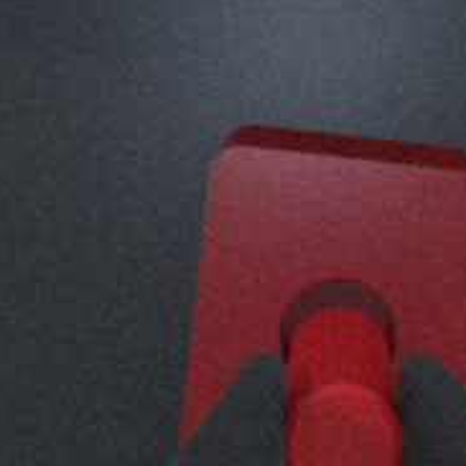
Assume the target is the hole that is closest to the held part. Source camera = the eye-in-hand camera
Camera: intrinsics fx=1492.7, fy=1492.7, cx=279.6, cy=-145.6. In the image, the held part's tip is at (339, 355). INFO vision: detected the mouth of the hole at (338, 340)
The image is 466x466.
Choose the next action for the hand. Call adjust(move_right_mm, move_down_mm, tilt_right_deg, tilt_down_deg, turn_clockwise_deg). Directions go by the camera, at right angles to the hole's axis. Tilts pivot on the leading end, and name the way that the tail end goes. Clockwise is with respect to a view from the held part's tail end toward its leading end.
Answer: adjust(0.1, -0.2, 1, -2, 0)
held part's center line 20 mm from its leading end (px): (340, 399)
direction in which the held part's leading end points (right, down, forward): [0.03, 0.07, 1.00]
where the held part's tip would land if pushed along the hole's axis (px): (337, 341)
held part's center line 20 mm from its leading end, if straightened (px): (342, 392)
